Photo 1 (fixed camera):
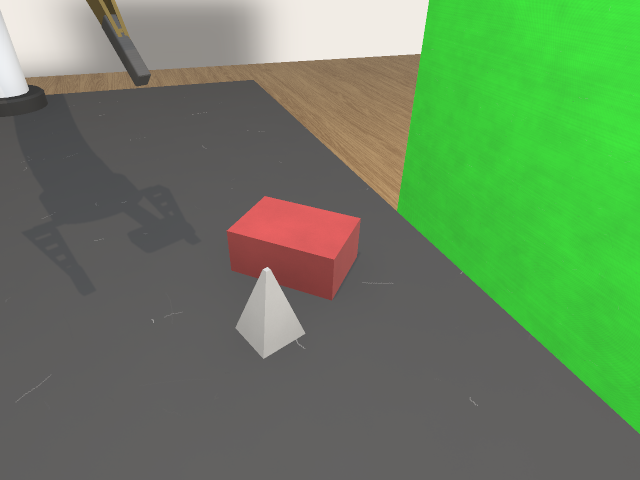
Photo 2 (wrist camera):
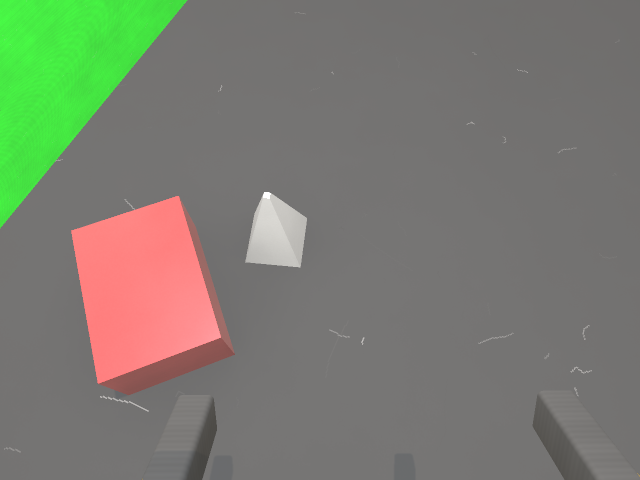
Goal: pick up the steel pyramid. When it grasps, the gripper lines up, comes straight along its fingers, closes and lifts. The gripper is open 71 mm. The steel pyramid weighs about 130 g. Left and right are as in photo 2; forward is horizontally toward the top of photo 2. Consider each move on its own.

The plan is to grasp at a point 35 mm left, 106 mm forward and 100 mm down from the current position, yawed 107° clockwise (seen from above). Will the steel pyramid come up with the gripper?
Yes.

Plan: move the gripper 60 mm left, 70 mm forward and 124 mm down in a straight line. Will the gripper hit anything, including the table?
Yes.

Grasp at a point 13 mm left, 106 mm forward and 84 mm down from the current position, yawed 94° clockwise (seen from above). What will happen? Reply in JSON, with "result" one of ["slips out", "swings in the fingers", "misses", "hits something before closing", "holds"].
{"result": "misses"}

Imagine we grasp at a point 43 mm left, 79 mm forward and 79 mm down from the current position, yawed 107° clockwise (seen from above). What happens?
A finger catches its edge, and pushes it aside.

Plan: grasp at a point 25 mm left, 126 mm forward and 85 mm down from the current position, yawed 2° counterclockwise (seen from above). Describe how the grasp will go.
The fingers miss it, and close on air.

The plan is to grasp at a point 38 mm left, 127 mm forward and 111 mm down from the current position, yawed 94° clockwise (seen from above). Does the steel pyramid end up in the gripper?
Yes.
